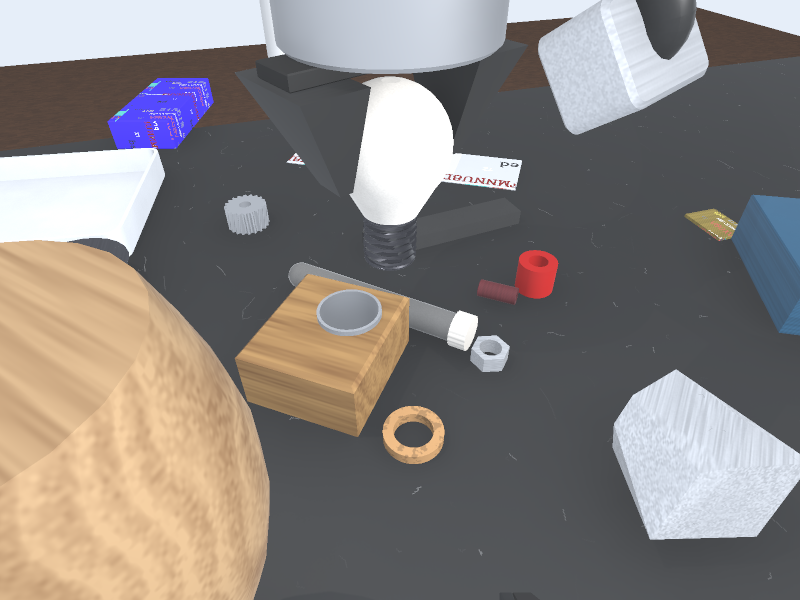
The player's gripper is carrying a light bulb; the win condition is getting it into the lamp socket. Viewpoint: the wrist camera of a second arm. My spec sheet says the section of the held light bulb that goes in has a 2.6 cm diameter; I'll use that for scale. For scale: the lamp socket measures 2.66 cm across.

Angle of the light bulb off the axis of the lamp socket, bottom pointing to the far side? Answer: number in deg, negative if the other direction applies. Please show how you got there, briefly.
If it were straight, the light bulb would be seen about 55° from end-on
It's seen about 55° from end-on
Its top leans 55 - 55 = 0°
So: 0

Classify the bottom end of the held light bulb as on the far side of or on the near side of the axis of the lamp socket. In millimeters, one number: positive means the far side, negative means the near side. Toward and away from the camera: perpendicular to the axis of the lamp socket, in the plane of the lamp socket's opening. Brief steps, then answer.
Bottom at (389, 256), lamp socket at (349, 309)
Gap along the axis ≈ 5.3 mm
Pushed straight in, it lands at (389, 265)
Its miss has a component of 42.0 px to the far side
Scale that way ≈ 1.3 px/mm
Offset = 42.0 / 1.3 = 32.3 mm
So: 32.3

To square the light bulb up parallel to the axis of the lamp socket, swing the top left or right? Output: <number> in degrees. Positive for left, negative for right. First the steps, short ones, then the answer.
Bottom at (389, 256)
50 mm back along its center line: (390, 161)
If it were straight, that would be at (387, 161)
The difference has a component of 2.8 px right
At about 2.31 px/mm, that's 2.8 / 2.31 = 1.2 mm
Its top leans asin(1.2 / 50) = 1° that way, so its bottom points left
So: 1
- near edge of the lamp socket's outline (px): (349, 329)
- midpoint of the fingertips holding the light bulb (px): (392, 169)
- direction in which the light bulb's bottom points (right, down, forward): [-0.02, 0.77, 0.64]
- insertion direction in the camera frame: [0.01, 0.77, 0.64]
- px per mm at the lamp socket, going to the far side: 1.4
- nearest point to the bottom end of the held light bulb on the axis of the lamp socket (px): (348, 300)
